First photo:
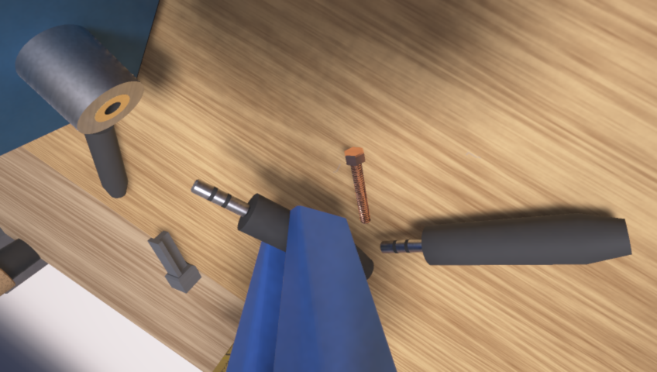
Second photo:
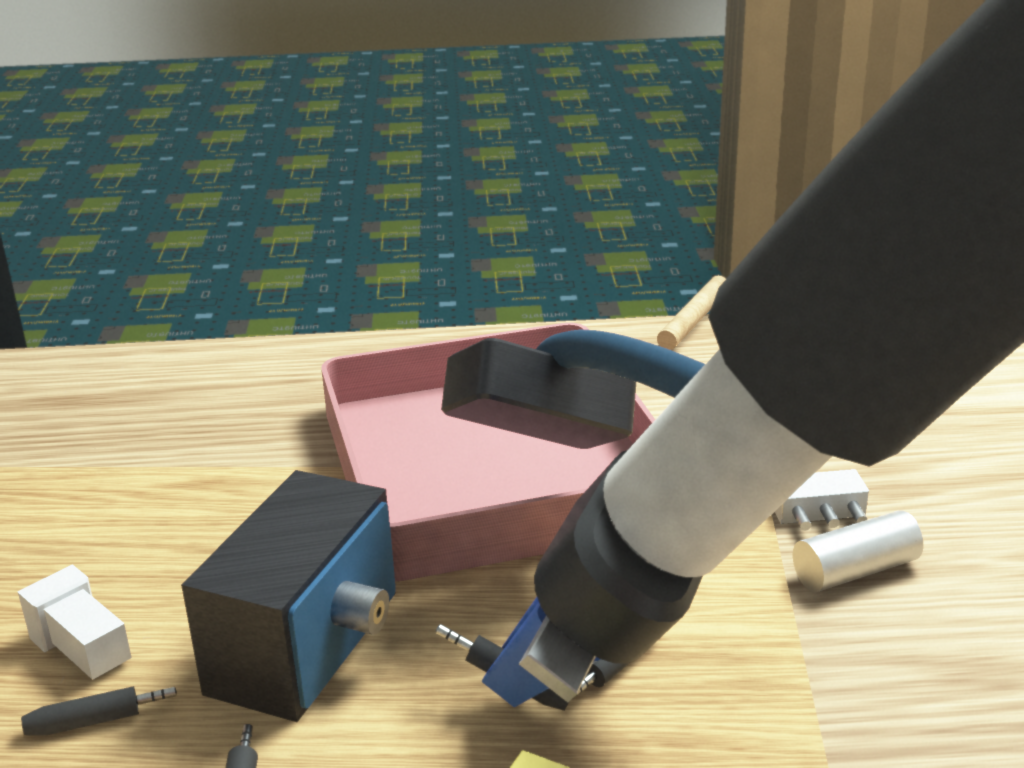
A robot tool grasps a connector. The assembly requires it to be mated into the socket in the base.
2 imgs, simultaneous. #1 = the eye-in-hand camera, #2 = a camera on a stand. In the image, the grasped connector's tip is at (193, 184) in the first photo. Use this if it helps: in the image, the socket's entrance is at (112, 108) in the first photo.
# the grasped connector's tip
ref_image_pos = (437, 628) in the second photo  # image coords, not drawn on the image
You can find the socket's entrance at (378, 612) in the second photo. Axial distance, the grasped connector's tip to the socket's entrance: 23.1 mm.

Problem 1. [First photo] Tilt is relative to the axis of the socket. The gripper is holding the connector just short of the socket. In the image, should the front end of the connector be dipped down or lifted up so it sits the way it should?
up
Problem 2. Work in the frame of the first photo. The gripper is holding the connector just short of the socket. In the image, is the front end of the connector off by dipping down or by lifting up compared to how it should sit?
down
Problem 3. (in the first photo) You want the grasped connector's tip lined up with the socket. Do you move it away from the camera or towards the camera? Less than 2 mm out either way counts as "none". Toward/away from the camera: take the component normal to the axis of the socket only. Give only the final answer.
none
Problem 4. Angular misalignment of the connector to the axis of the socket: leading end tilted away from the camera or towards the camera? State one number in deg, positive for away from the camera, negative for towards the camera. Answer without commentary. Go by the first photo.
-11
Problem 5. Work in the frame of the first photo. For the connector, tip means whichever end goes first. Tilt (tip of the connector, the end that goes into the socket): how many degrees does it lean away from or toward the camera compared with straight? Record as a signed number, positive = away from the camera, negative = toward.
-11°
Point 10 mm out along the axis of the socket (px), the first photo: (148, 142)
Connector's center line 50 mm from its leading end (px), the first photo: (360, 267)
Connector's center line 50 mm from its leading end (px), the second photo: (563, 699)
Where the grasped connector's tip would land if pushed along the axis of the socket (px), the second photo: (378, 613)
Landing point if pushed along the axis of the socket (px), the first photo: (113, 108)
